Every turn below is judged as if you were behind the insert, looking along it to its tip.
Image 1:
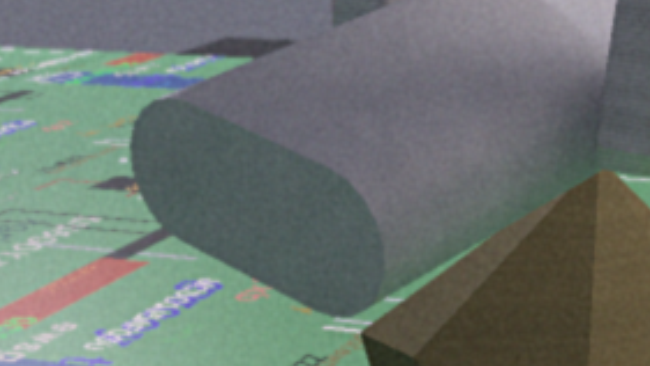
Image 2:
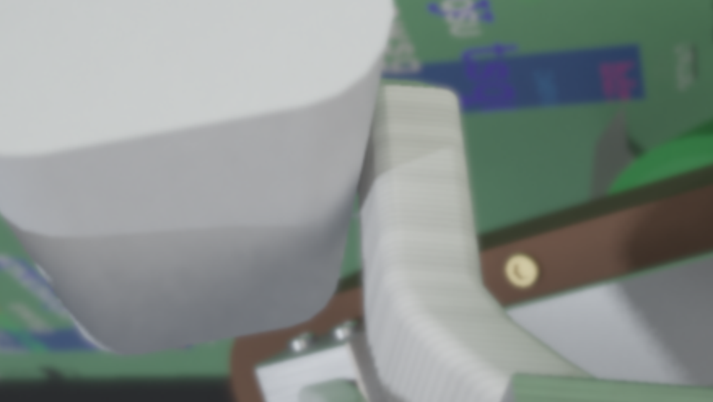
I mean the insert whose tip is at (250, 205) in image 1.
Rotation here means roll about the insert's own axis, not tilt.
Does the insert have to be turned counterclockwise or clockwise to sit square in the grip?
clockwise

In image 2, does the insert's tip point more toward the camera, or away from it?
away
